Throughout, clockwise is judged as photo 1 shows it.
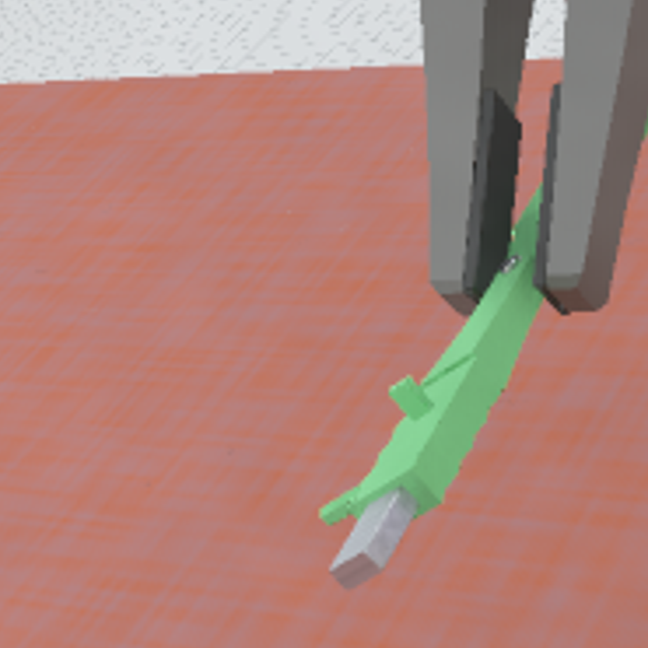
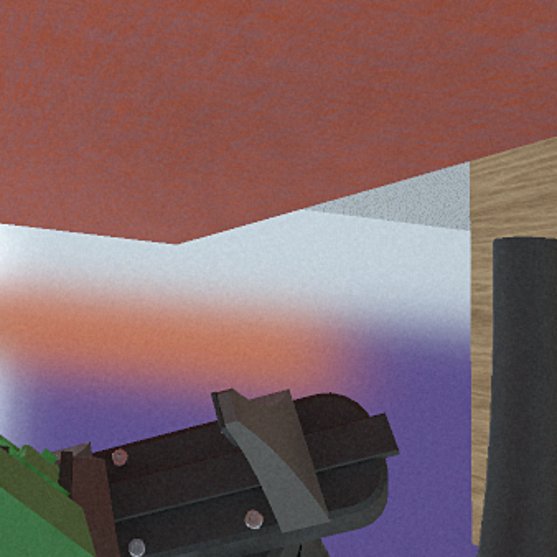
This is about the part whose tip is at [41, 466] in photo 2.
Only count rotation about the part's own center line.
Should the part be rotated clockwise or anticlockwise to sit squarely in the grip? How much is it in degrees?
clockwise, 29 degrees
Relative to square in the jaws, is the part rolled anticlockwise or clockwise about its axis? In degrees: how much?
anticlockwise, 29 degrees
